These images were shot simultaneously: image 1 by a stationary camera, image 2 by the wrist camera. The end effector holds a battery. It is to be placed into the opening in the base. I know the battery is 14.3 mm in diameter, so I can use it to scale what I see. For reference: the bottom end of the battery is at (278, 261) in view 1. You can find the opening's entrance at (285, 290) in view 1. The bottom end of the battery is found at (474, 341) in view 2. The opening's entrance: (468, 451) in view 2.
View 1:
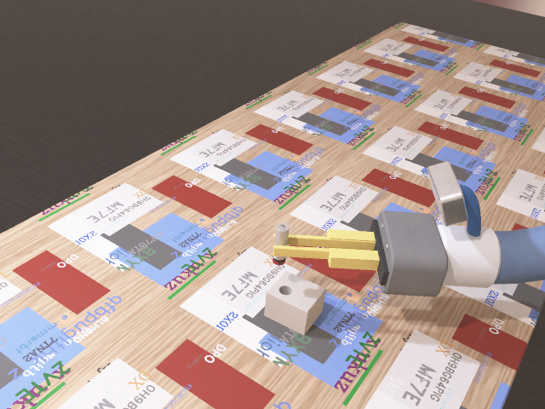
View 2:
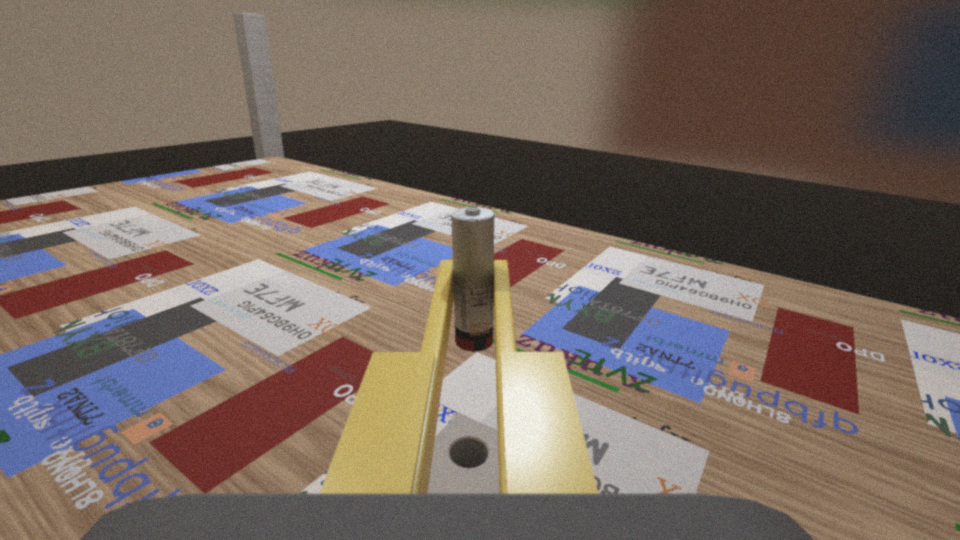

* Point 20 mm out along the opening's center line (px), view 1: (287, 277)
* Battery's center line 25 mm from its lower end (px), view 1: (280, 244)
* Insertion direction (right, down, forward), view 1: [-0.08, 0.81, 0.57]
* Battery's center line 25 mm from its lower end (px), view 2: (473, 281)
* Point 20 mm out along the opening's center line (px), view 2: (470, 411)
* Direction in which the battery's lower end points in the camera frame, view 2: [0.00, 0.91, 0.42]
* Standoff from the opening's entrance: 43 mm
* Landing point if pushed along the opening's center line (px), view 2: (471, 429)
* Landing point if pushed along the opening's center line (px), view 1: (275, 289)
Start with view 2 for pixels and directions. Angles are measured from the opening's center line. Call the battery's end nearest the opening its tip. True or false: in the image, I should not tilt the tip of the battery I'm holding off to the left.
False
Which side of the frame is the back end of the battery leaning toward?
Left
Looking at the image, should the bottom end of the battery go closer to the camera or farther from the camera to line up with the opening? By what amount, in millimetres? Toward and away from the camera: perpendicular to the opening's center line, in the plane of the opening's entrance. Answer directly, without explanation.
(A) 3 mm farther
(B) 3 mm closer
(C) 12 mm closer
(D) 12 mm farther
C
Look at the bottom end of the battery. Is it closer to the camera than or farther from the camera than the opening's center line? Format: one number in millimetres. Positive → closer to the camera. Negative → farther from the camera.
-12
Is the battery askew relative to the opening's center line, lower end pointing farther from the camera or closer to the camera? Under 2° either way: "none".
none
